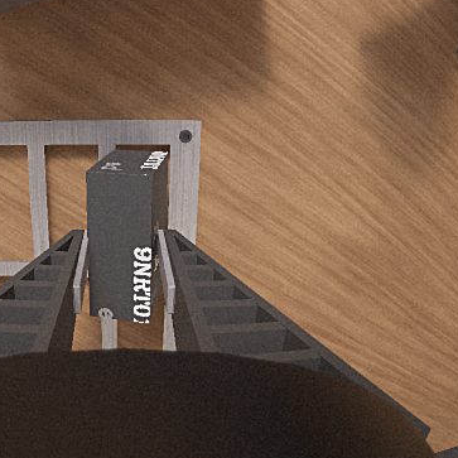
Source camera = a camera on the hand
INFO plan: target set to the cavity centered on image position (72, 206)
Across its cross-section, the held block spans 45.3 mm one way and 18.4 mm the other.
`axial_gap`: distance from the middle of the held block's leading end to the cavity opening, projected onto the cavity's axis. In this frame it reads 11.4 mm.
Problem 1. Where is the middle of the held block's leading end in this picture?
[140, 215]

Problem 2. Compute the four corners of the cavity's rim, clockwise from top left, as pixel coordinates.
[44, 144], [98, 144], [100, 263], [50, 262]

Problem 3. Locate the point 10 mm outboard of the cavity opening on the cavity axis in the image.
[69, 215]

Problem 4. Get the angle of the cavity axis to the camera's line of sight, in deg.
20

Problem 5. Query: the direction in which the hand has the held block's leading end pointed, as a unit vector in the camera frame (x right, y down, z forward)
[0.22, -0.25, 0.94]

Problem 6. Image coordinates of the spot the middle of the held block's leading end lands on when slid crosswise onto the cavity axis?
[69, 217]

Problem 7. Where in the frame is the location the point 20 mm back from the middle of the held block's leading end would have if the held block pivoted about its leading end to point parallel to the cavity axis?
[142, 238]

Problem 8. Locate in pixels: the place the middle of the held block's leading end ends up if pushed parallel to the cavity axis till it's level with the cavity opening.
[139, 204]

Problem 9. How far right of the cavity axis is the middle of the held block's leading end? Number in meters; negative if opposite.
0.024

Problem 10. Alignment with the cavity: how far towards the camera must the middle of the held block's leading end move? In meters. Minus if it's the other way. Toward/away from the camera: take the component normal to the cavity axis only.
-0.004

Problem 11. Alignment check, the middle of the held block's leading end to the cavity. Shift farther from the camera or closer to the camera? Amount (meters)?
0.004 m farther

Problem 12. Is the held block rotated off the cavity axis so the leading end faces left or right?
Right

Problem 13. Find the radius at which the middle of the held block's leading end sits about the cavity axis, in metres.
0.024
